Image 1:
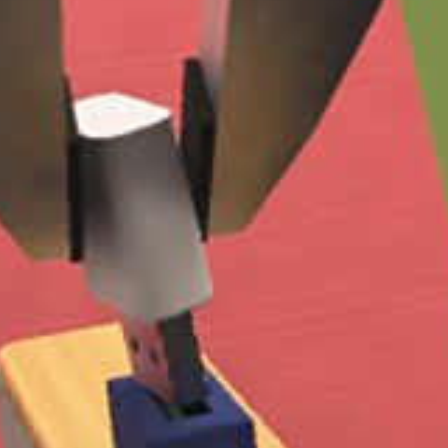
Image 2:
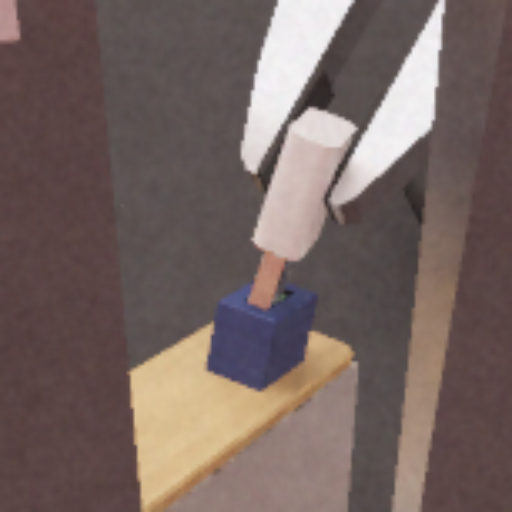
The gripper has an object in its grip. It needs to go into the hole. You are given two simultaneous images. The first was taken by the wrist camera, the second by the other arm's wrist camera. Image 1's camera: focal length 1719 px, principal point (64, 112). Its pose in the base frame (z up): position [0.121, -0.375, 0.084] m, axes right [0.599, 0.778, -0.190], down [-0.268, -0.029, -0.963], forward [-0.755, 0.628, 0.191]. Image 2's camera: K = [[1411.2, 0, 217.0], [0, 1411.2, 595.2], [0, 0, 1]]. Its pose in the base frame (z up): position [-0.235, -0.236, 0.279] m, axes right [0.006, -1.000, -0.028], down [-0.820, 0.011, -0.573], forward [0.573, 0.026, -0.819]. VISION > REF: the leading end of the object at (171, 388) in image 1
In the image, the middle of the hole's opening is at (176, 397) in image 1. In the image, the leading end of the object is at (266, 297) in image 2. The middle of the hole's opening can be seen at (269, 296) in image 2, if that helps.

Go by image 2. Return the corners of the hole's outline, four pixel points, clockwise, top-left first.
(243, 300), (272, 283), (295, 292), (267, 309)
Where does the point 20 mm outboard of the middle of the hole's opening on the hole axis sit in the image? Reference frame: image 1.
(158, 233)
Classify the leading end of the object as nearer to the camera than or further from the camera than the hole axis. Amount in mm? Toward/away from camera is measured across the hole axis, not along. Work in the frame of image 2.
nearer, 1.7 mm
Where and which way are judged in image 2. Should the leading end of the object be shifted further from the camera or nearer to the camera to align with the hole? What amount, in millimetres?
further, 1.7 mm
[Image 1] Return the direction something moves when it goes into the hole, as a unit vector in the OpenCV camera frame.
[0.12, 0.97, 0.22]
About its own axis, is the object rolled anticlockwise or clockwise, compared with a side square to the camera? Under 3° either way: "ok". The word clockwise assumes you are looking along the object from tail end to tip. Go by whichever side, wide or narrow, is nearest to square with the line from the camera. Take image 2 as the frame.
clockwise
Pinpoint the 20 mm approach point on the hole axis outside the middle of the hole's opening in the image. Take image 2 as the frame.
(290, 196)
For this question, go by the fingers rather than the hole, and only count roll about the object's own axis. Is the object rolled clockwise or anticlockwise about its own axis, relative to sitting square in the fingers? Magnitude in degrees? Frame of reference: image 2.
anticlockwise, 17°
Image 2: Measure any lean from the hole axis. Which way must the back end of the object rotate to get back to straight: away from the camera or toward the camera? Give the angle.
Away from the camera, 2°
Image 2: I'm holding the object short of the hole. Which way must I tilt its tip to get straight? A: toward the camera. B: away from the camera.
A
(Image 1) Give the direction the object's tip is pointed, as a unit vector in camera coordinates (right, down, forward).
[0.23, 0.94, 0.24]
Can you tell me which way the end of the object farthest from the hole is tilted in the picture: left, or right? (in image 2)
Right
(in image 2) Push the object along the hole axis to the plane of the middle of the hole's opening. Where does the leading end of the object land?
(265, 299)
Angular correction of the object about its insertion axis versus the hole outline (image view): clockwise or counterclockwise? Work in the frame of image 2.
clockwise
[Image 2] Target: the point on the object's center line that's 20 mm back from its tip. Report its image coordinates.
(298, 200)
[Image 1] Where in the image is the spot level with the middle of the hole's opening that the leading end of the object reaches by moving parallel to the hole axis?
(172, 391)
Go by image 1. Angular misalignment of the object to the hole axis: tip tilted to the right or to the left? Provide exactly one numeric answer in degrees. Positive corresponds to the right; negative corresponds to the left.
7
